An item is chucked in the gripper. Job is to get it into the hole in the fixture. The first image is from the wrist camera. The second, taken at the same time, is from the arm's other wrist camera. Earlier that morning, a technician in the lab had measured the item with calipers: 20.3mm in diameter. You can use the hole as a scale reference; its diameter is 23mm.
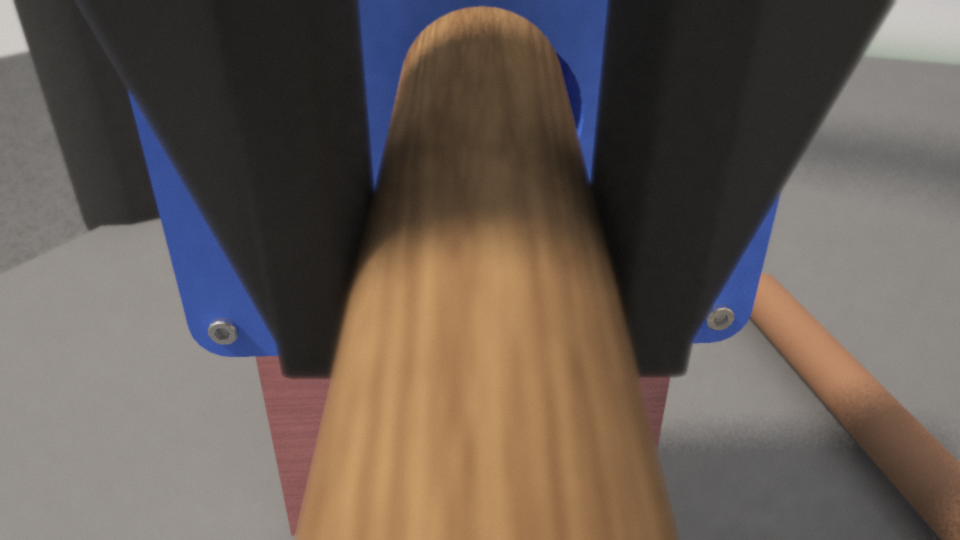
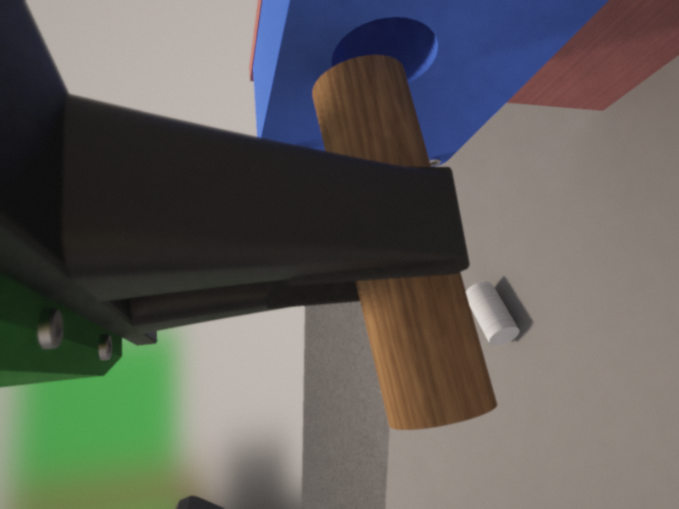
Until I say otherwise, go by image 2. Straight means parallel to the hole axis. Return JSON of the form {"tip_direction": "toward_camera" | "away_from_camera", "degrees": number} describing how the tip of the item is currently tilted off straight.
{"tip_direction": "toward_camera", "degrees": 6.0}

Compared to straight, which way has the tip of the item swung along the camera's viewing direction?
Toward the camera

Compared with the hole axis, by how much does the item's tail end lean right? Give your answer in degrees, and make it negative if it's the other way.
5.9

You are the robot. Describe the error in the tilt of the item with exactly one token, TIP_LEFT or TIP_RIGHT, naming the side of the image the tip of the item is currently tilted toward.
TIP_LEFT

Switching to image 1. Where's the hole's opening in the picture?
[500, 119]

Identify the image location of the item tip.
[481, 89]

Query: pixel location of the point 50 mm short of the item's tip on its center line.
[484, 389]

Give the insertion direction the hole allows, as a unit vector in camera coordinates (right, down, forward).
[-0.06, -0.50, 0.86]

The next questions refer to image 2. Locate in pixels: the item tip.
[358, 85]

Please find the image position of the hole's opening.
[384, 58]

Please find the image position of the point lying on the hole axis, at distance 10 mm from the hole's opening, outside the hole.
[390, 98]

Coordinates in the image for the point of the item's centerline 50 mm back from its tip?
[416, 313]

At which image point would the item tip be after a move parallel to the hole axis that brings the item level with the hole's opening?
[355, 64]

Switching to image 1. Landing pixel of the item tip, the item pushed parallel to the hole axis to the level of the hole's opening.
[479, 78]
